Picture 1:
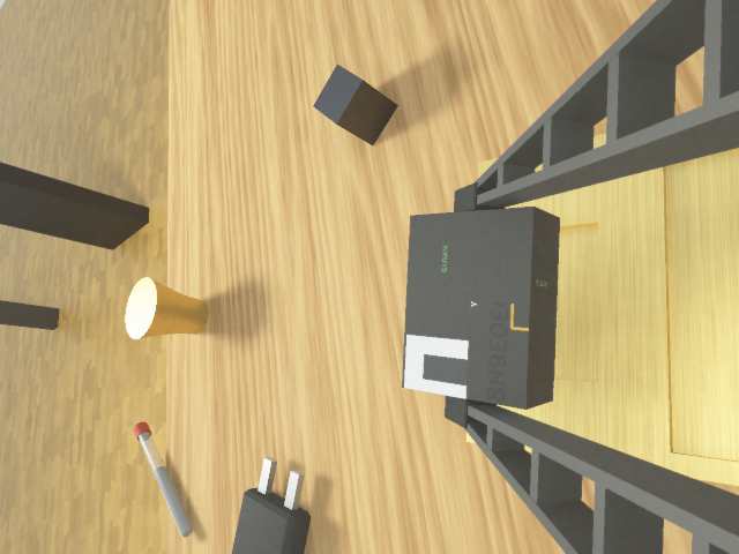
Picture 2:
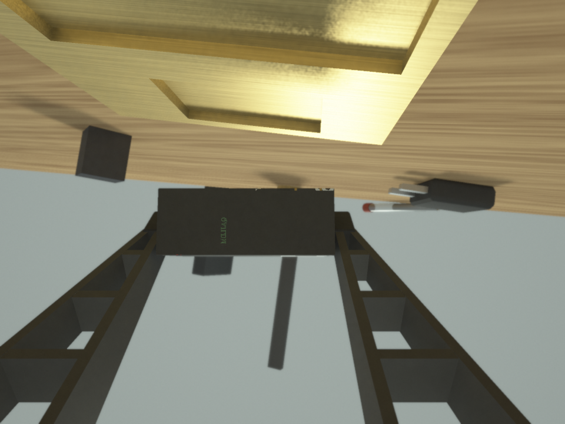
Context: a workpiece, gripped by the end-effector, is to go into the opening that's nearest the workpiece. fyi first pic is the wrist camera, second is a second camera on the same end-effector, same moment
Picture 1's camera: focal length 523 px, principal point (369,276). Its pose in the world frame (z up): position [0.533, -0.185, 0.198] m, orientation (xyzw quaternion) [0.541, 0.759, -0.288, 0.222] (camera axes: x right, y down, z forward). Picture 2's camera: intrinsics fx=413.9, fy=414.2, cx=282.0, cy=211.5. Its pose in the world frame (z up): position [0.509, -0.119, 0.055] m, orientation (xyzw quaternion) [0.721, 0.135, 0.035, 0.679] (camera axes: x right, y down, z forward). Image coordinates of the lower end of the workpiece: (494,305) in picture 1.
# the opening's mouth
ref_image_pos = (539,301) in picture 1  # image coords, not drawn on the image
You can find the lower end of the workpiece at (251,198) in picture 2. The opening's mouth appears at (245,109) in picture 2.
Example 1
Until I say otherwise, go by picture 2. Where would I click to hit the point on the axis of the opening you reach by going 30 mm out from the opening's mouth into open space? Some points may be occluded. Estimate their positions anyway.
(233,187)
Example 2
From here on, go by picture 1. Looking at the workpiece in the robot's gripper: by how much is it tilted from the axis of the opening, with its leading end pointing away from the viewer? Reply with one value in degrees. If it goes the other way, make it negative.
4
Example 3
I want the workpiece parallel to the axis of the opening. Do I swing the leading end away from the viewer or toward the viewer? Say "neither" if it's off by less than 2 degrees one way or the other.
toward
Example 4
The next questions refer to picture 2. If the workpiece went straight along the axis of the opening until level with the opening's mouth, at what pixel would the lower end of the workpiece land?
(263,112)
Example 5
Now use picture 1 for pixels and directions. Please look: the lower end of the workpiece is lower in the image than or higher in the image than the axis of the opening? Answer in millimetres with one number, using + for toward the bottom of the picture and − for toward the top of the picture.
6.9
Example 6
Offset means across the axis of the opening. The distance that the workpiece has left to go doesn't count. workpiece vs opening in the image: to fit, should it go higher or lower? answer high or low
high
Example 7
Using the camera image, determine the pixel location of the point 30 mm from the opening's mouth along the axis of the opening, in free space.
(503,287)
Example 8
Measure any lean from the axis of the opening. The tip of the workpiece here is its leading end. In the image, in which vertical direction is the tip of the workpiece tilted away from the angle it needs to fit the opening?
Up
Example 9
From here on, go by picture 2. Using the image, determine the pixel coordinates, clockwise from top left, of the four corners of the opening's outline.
(148,78), (322,96), (320,133), (188,118)
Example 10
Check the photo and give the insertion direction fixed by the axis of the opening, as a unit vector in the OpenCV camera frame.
[0.13, -0.99, 0.07]
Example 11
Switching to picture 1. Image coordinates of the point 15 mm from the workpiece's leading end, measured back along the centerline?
(472,304)
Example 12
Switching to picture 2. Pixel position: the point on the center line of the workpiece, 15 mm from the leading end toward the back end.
(250,238)
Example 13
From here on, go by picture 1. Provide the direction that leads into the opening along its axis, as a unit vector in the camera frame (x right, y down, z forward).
[0.65, 0.20, 0.74]
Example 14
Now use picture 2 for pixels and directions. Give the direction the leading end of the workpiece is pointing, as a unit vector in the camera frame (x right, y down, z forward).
[0.00, -0.99, 0.12]
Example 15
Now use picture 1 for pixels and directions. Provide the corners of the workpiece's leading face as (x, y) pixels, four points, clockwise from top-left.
(443,224), (560,217), (553,400), (436,381)
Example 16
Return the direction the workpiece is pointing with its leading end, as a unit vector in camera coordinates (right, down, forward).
[0.63, 0.06, 0.78]
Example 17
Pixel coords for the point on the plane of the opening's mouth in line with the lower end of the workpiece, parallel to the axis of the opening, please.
(534,318)
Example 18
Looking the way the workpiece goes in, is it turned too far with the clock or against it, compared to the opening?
With it
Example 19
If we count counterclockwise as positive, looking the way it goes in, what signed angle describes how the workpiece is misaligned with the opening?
-4°
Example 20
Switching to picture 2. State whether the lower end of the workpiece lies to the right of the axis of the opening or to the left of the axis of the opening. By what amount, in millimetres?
right, 6.8 mm
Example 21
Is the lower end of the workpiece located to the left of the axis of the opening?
no
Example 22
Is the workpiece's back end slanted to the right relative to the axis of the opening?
yes
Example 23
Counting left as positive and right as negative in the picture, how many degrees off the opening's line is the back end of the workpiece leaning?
-7°
